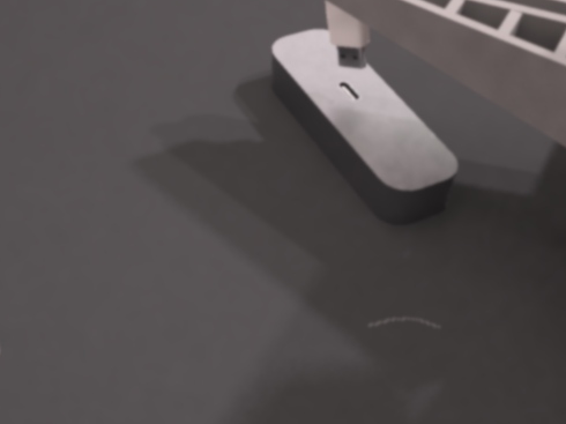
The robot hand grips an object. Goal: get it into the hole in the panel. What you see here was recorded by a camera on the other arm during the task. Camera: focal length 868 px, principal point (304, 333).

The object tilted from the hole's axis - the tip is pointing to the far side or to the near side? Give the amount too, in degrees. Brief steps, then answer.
If it were straight, the object would be seen about 55° from end-on
It's seen about 63° from end-on
Its top leans 63 - 55 = 8° to the far side, so its tip points to the near side
Answer: 8° to the near side
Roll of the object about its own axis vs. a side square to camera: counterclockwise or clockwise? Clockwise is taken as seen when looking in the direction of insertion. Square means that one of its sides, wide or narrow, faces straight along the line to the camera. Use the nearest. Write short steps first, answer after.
Across its tip, its midline runs from (338, 64) to (365, 67)
Square to the camera, that would run from (337, 68) to (367, 64)
So it's rolled about 27° clockwise
Answer: clockwise
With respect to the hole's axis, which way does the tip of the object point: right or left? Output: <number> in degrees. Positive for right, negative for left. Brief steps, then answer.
Tip at (352, 66)
10 mm back along its center line: (348, 31)
If it were straight, that would be at (356, 34)
The difference has a component of 7.9 px left
At about 3.76 px/mm, that's 7.9 / 3.76 = 2.1 mm
Its top leans asin(2.1 / 10) = 12° that way, so its tip points right
Answer: +12
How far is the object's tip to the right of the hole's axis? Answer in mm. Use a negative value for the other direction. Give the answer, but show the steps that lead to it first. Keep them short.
Tip at (352, 66), hole at (349, 91)
Gap along the axis ≈ 8.2 mm
Pushed straight in, it lands at (349, 90)
Its miss has a component of 0.0 px left
Scale that way ≈ 3.54 px/mm
Offset = 0.0 / 3.54 = 0.0 mm
Answer: 0.0
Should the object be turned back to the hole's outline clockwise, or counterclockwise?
clockwise
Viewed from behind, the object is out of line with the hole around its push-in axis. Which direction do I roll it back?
Clockwise
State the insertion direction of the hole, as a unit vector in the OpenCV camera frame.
[-0.07, 0.61, 0.79]
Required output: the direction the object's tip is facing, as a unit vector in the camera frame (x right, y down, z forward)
[0.13, 0.72, 0.69]
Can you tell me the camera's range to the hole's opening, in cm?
25.5 cm
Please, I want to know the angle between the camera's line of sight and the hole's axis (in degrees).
54
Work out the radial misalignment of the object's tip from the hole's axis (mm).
0.0
